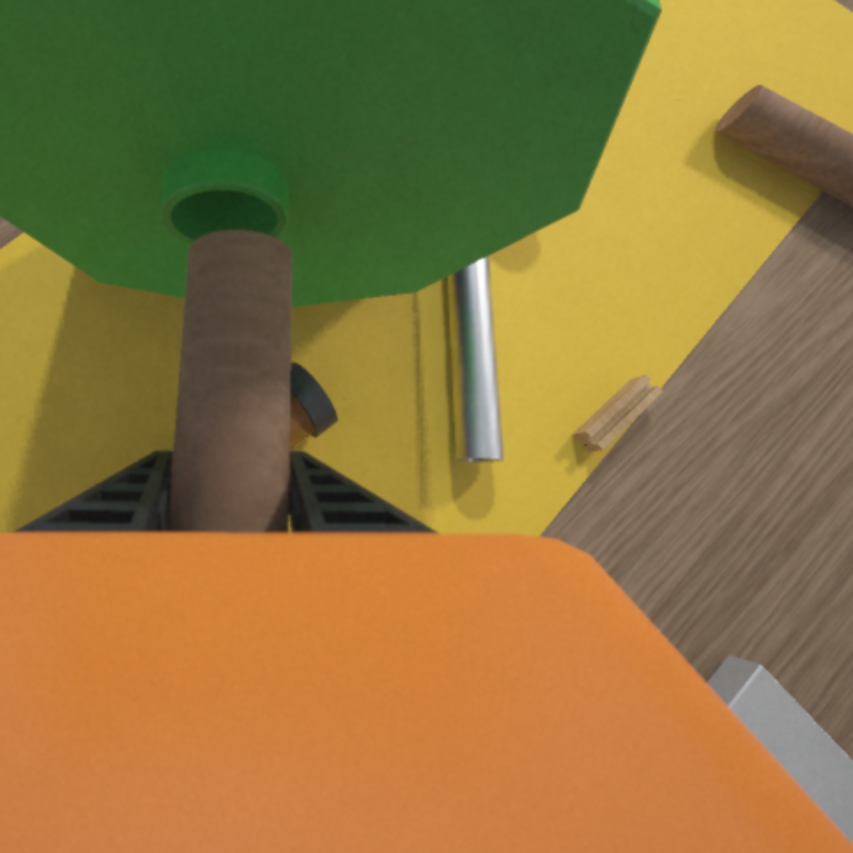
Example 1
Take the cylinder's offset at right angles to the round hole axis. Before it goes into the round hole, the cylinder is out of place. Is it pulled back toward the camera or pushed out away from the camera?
Pushed out
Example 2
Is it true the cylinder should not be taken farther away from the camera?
Yes
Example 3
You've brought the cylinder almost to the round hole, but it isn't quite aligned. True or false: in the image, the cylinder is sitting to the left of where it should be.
False
